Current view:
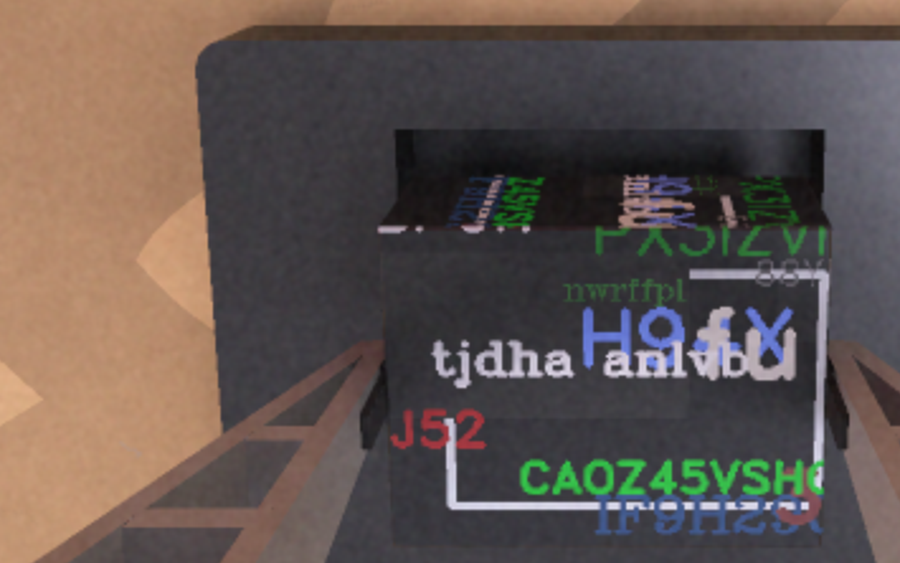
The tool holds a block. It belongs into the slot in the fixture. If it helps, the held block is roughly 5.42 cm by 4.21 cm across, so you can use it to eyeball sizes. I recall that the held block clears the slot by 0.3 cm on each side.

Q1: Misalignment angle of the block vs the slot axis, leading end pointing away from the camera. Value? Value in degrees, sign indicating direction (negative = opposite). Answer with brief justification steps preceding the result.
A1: Leading end at (610, 317)
20 mm back along its center line: (606, 382)
If it were straight, that would be at (606, 382)
The difference has a component of 0.0 px farther from the camera
At about 7.45 px/mm, that's 0.0 / 7.45 = 0.0 mm
Its back end leans asin(0.0 / 20) = 0° that way
Final answer: 0
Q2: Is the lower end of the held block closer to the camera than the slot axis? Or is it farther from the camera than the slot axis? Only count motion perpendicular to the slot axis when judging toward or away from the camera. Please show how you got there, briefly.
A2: Leading end at (610, 317), slot at (610, 292)
Gap along the axis ≈ 2.1 mm
Pushed straight in, it lands at (610, 312)
Its miss has a component of 19.2 px farther from the camera
Scale that way ≈ 6.57 px/mm
Offset = 19.2 / 6.57 = 2.9 mm
Final answer: farther
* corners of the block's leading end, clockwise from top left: (414, 174), (804, 174), (796, 453), (425, 453)
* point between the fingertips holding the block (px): (608, 356)
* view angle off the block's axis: 23°
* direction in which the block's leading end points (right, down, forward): [0.00, -0.19, 0.98]
